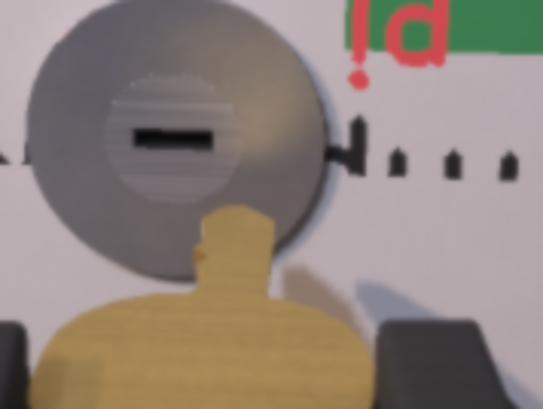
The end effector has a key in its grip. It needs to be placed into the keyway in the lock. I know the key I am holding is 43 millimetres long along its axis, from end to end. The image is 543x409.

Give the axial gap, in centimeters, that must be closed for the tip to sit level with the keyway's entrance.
0.7 cm
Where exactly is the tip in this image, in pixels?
[235, 215]
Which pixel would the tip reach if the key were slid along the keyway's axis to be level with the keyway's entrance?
[241, 186]
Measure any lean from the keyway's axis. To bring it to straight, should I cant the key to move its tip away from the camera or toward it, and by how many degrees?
Tip away from the camera, 2°
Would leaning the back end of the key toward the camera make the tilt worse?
No
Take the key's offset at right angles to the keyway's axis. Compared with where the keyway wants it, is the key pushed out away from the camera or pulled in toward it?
Pushed out
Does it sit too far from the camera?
Yes.
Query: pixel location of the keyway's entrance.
[173, 139]
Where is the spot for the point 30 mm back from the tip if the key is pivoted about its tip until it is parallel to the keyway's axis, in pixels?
[203, 374]
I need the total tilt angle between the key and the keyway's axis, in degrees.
2°
